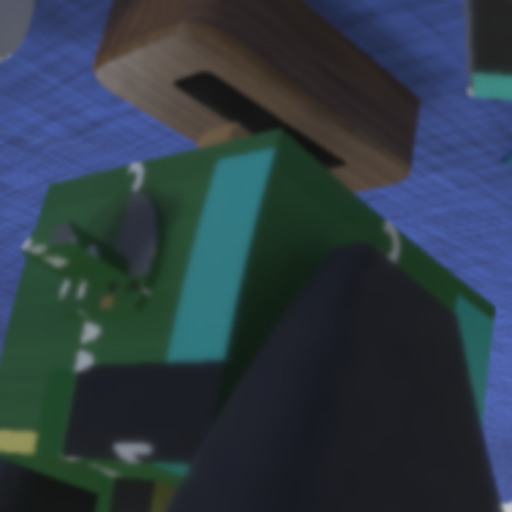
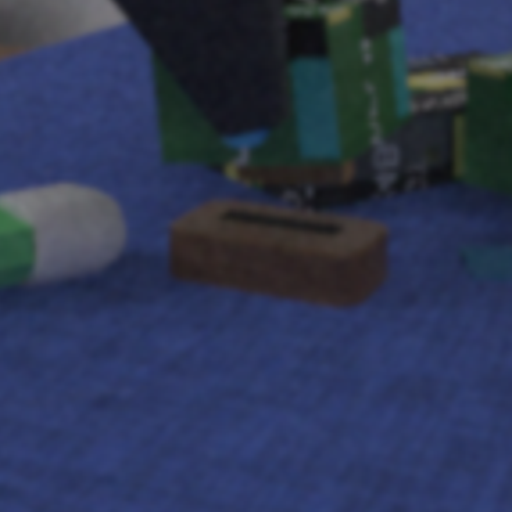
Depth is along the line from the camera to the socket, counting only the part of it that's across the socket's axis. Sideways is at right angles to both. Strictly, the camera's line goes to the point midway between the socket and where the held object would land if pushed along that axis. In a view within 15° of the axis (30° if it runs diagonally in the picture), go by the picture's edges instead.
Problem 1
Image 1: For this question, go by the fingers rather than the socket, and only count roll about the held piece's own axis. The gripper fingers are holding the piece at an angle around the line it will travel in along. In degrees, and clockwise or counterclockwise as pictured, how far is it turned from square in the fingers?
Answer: 12.6 degrees, clockwise
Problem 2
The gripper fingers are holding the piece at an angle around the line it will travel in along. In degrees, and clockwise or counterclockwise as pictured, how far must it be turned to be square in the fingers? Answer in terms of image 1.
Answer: 12.6 degrees, counterclockwise
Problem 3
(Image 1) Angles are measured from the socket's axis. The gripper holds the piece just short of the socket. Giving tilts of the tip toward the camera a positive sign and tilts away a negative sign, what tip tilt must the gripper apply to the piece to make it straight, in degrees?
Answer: +3.4°
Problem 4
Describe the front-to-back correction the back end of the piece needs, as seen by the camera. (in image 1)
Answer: Leaning away from the camera
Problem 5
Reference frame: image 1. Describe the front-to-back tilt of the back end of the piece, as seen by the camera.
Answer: Leaning toward the camera
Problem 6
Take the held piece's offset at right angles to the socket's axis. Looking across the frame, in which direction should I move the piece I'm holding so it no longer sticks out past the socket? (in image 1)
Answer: To the left.
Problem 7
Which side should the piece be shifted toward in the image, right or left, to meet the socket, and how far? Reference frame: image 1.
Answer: Left, 4.4 mm
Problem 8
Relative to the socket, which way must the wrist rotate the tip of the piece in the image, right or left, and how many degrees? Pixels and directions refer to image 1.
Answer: Left, 5.8 degrees
